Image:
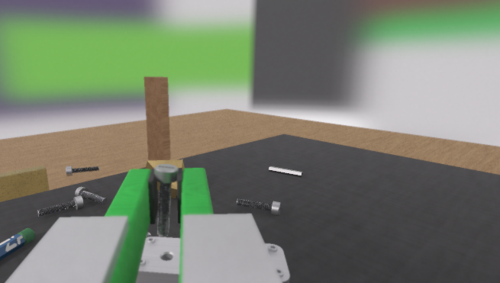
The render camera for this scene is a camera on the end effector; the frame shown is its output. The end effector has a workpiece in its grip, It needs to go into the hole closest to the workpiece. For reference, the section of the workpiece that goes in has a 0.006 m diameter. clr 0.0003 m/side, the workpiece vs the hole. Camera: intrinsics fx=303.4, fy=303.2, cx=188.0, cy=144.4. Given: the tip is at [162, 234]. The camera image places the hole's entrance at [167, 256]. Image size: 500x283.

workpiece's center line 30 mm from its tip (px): [165, 179]
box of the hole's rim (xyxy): [161, 252, 173, 259]
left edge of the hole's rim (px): [161, 256]
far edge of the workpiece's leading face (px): [162, 231]
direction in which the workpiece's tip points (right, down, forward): [-0.07, 0.97, 0.25]
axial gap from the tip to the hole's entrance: 14.4 mm
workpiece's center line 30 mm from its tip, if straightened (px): [160, 179]
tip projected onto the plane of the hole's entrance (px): [163, 258]

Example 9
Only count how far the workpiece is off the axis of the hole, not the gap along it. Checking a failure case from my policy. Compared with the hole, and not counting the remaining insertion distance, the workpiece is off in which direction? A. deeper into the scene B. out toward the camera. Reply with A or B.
B

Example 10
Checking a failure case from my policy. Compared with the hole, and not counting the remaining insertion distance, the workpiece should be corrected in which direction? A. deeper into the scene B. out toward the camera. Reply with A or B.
A

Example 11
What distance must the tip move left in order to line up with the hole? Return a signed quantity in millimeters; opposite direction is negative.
-1.8

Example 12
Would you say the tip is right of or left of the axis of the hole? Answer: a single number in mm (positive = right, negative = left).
-1.8
